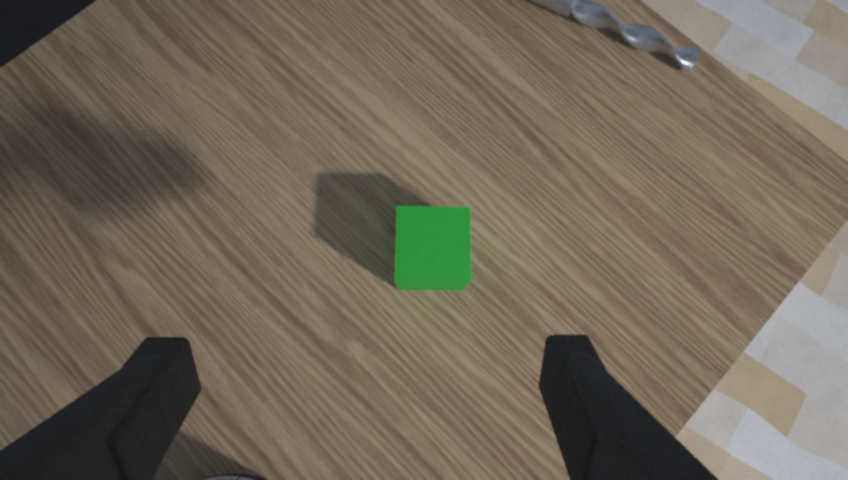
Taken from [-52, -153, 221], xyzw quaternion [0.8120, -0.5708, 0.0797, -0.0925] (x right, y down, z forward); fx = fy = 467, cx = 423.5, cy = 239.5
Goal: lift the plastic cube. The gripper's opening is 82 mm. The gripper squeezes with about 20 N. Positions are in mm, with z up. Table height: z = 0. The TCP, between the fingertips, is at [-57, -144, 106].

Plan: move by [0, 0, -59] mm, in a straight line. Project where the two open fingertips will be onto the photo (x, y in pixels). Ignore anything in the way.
[270, 361] and [497, 359]

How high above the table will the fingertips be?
47 mm

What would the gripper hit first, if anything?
Nothing

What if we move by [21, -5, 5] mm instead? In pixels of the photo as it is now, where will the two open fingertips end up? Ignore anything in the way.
[248, 283] and [591, 283]

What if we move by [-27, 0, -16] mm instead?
[175, 467] and [496, 463]

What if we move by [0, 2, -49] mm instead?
[256, 359] and [498, 358]

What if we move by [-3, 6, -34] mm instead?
[224, 364] and [492, 362]
